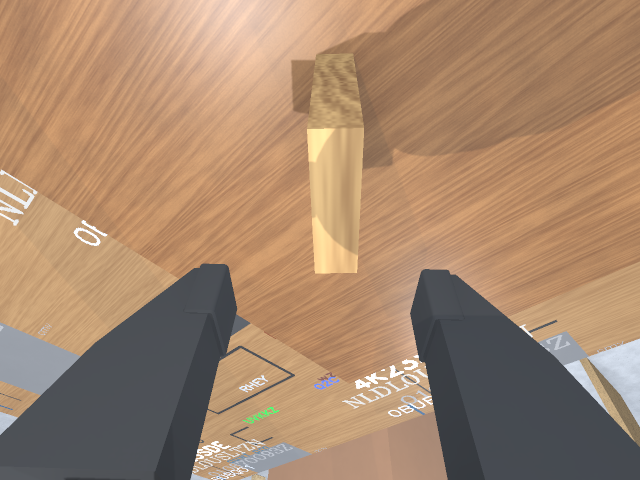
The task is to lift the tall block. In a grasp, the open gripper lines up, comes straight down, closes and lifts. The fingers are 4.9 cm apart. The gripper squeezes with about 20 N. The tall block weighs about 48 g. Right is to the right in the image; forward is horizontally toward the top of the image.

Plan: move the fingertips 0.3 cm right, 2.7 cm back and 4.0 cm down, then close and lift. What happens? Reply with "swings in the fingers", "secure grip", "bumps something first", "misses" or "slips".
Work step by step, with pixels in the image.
Open fingertips: [271, 259] and [395, 262]
Their height above the table: 7.5 cm
Way in: clear.
The fingers overlap it by 0.4 cm from their tips.
Width at the pads: 1.6 cm
Once gripped, the pads press on it head-on.
Weight: about 48 g
Center of mass: [335, 156], 2.5 cm horizontally from the middle of where it's gripped
The pads can hold that.
Answer: secure grip

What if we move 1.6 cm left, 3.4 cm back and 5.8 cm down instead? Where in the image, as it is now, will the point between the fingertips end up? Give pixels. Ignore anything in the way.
[288, 243]

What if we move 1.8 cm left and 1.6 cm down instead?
[265, 248]

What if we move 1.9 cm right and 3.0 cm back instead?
[383, 354]

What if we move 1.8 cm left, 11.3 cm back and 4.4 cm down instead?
[290, 366]
